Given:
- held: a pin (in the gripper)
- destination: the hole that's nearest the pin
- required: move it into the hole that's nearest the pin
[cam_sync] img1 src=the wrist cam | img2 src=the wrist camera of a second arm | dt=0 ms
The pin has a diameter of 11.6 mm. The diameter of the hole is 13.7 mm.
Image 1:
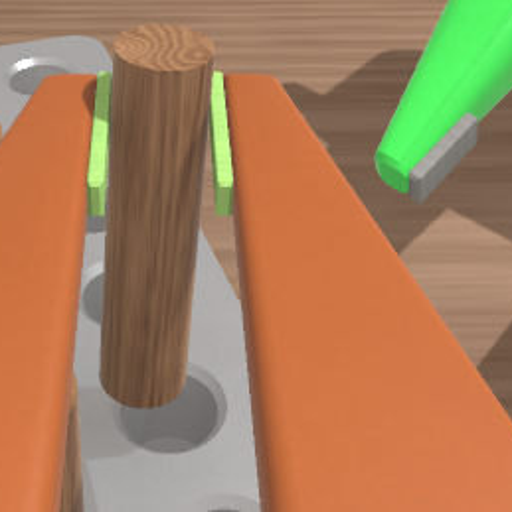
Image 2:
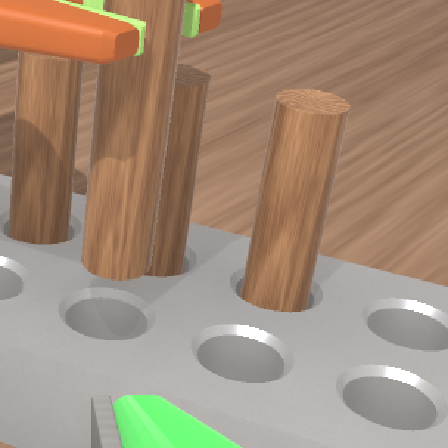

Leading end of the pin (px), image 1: (142, 374)
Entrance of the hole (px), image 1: (169, 404)
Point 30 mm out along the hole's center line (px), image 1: (169, 234)
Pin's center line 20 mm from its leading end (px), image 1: (150, 254)
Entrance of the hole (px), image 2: (107, 312)
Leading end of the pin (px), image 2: (115, 260)
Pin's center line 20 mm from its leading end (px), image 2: (127, 153)
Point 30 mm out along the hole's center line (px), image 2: (125, 145)
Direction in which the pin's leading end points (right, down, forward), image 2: [-0.04, 0.84, 0.54]
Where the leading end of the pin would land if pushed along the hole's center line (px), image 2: (111, 300)
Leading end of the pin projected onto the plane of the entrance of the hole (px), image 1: (143, 415)

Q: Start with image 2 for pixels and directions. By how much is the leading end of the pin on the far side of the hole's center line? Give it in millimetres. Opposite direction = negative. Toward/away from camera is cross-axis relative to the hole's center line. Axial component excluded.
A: 4.0

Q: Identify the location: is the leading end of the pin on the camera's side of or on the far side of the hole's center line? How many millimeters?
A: Far side, 4.0 mm

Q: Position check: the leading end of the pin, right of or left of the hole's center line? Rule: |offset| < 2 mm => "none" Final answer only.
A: none

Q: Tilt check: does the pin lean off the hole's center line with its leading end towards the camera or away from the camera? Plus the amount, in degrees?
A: Away, 4 degrees

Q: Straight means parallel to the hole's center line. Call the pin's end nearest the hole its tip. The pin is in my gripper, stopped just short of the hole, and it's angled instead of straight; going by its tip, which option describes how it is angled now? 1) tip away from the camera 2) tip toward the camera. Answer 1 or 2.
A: 1

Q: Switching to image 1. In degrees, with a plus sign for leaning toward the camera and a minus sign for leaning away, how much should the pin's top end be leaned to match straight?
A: +2°
